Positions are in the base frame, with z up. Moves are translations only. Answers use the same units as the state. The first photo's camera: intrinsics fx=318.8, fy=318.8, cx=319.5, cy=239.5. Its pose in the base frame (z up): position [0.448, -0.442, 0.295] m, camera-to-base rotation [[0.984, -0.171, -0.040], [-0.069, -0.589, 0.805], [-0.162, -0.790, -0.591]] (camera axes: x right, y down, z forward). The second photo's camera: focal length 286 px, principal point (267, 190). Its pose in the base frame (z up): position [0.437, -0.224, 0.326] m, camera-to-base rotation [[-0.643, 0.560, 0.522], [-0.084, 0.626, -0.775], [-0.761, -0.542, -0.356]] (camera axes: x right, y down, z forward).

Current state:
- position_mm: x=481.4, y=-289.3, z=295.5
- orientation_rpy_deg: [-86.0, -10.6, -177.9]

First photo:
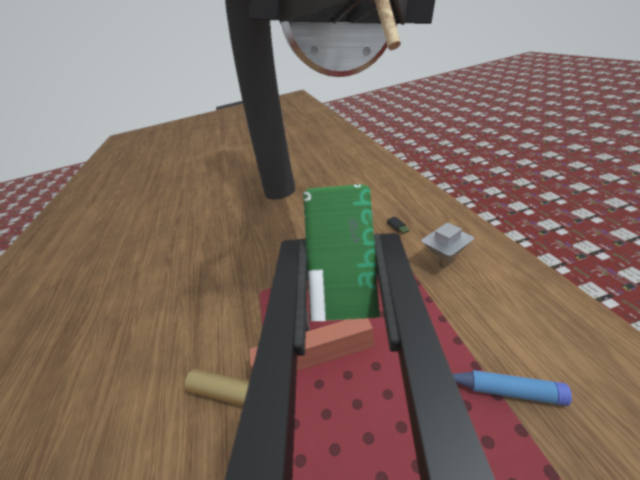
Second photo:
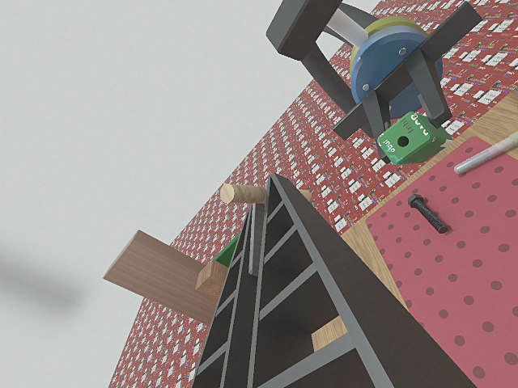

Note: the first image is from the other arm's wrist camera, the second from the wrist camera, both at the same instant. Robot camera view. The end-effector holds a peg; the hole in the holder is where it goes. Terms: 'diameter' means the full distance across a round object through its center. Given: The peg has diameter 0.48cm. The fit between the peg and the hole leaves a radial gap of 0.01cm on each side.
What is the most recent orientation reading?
[-86.0, -10.6, -177.9]
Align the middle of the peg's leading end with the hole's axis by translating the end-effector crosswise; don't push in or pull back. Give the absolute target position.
x=456.8, y=-293.0, z=302.6
